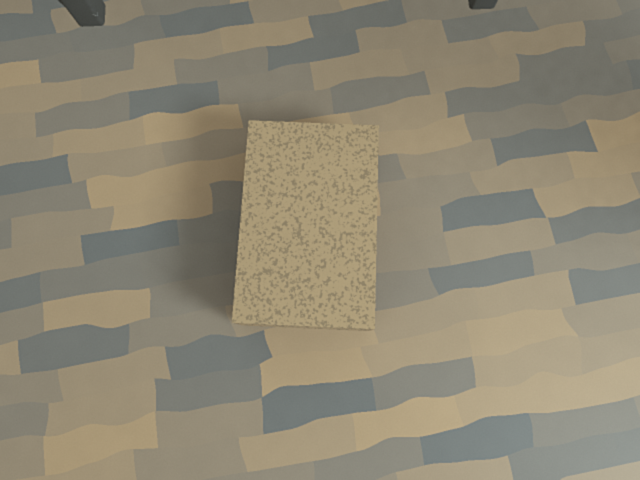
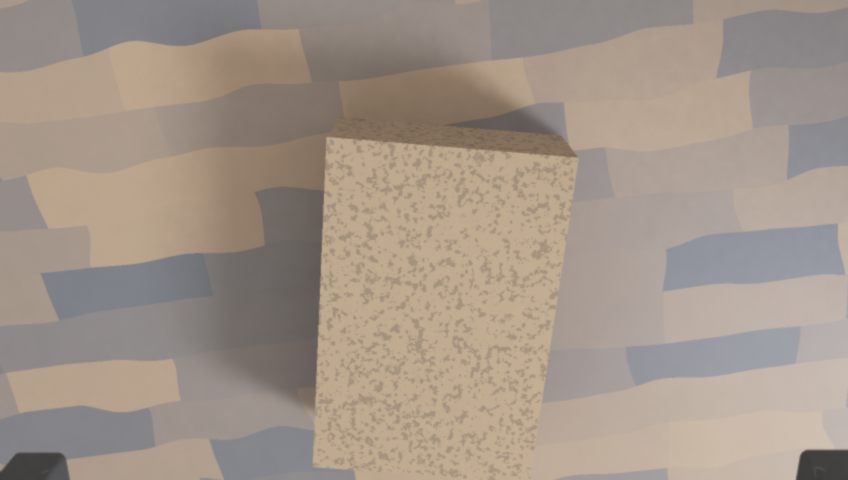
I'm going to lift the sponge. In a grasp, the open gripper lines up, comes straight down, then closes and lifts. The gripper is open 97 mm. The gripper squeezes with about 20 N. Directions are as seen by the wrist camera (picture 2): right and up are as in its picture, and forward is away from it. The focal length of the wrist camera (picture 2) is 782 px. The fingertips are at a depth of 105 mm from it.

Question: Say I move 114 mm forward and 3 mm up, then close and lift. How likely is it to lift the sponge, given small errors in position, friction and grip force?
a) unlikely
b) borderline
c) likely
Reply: b

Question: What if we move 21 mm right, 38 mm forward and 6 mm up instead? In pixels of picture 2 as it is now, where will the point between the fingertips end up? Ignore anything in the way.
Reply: (547, 375)

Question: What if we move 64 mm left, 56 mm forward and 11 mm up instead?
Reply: (116, 339)
